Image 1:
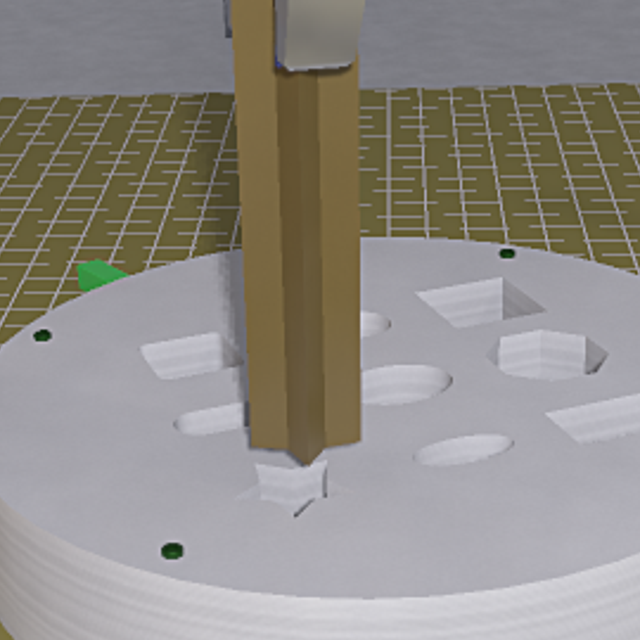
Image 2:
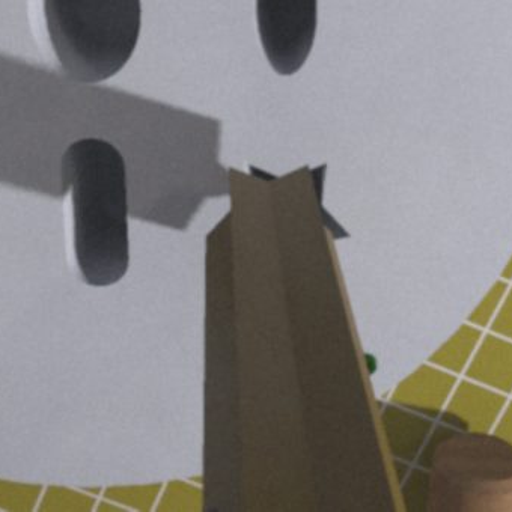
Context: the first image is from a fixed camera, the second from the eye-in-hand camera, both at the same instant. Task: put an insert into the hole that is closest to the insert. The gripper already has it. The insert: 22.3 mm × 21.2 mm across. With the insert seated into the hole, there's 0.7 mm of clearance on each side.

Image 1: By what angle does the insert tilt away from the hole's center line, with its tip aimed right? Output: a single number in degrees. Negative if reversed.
-0.4
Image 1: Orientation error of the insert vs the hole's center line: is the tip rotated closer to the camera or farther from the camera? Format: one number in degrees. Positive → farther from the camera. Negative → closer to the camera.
6.2
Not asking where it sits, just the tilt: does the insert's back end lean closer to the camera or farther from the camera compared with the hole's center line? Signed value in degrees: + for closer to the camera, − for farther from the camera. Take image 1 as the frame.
6.2
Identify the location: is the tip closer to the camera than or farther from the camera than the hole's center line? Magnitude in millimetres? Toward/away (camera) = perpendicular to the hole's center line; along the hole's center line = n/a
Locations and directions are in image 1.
Farther, 3.7 mm
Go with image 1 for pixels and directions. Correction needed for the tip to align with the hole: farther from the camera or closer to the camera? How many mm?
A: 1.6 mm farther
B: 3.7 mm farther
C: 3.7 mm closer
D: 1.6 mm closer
C
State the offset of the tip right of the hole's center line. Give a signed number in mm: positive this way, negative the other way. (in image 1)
2.9
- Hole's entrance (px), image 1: [293, 485]
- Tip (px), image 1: [305, 434]
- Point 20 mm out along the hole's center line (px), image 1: [289, 398]
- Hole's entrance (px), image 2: [285, 215]
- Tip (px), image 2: [268, 215]
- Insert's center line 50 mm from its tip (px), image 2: [289, 371]
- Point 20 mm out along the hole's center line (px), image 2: [280, 260]
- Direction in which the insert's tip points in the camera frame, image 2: [-0.11, -0.31, 0.95]
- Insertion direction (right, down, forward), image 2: [0.00, -0.28, 0.96]
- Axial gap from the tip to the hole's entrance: 9.8 mm
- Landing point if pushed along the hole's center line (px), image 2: [271, 195]
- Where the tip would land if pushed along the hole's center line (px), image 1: [307, 476]
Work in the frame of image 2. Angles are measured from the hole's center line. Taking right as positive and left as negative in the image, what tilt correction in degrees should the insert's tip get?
6.1°
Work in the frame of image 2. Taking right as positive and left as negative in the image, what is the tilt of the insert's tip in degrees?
-6.1°
